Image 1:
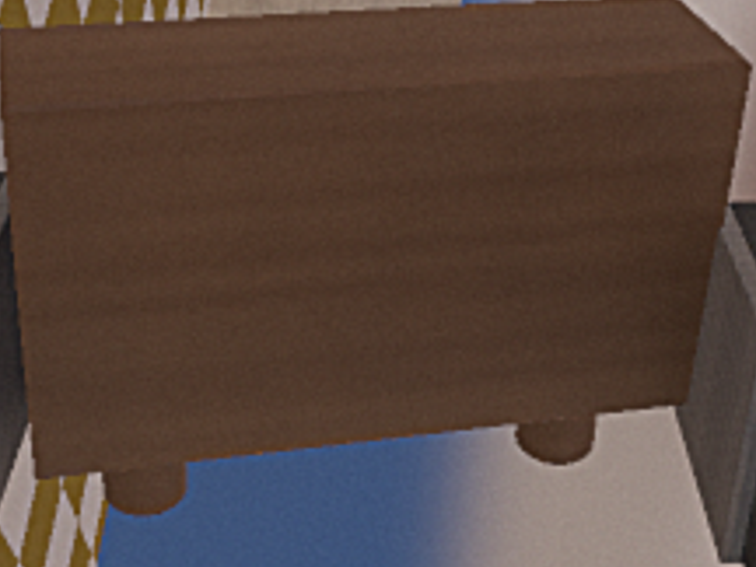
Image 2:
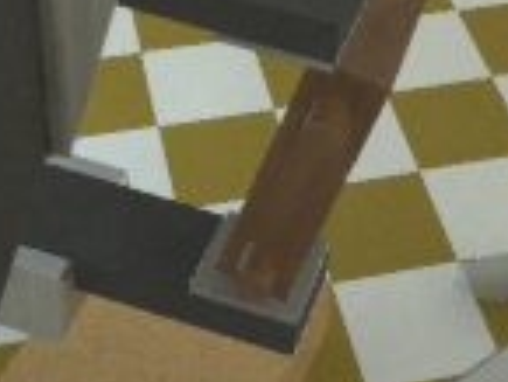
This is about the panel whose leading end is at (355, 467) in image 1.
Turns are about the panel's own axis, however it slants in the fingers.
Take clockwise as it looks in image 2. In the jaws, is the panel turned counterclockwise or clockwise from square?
Clockwise
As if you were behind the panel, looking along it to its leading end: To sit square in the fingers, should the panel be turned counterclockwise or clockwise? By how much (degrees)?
Clockwise, 14 deg
